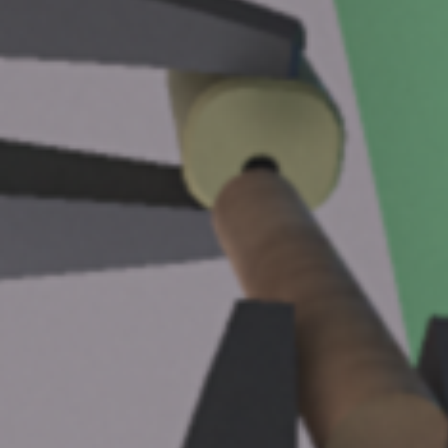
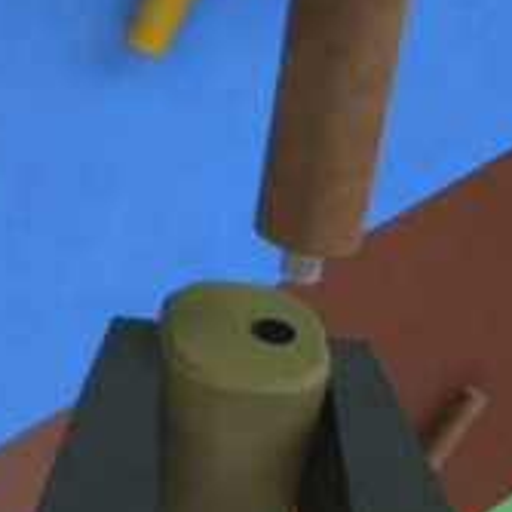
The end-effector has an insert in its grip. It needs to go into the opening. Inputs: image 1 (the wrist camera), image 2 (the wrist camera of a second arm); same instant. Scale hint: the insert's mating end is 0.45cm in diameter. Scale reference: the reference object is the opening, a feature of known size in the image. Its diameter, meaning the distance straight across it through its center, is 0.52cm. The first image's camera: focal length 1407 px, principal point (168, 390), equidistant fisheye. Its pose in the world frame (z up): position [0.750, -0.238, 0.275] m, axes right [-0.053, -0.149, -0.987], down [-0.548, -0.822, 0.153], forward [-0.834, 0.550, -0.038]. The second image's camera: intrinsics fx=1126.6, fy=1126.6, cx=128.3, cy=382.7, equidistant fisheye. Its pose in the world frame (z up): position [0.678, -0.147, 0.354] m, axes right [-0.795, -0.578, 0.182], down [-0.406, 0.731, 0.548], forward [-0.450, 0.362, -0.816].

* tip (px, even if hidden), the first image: (250, 201)
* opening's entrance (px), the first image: (260, 173)
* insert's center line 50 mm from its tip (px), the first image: (342, 367)
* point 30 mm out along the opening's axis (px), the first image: (288, 250)
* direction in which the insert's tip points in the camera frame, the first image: [-0.12, -0.44, 0.89]
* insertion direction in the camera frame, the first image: [-0.04, -0.43, 0.90]
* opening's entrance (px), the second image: (272, 331)
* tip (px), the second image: (299, 274)
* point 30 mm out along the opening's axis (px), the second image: (322, 81)
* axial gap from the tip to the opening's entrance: 8.9 mm
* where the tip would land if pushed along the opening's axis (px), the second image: (284, 342)
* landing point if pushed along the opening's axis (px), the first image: (243, 180)

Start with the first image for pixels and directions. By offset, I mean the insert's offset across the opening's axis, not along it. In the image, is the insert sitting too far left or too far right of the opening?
Left

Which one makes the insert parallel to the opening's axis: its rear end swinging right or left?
left

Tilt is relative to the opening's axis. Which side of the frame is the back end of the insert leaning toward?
Right

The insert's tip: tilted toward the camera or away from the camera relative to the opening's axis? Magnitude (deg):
toward, 2°

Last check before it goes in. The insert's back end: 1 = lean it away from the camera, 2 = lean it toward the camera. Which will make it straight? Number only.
2

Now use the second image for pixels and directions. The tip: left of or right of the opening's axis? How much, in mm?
right, 1.5 mm
